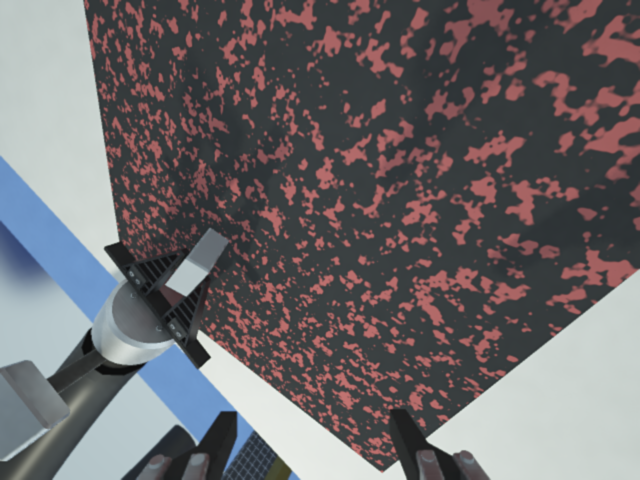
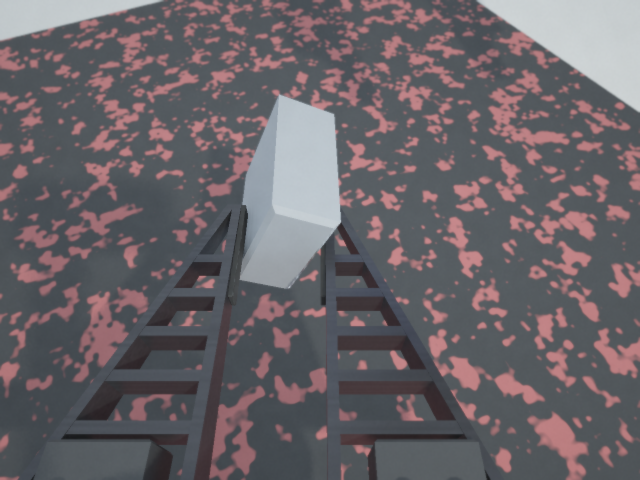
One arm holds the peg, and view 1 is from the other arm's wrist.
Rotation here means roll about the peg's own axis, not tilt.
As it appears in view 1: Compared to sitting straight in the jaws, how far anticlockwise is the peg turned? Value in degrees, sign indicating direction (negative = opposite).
24
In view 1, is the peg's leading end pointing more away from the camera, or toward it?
Toward
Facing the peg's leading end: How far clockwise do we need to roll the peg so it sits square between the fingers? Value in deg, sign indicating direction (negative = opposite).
24
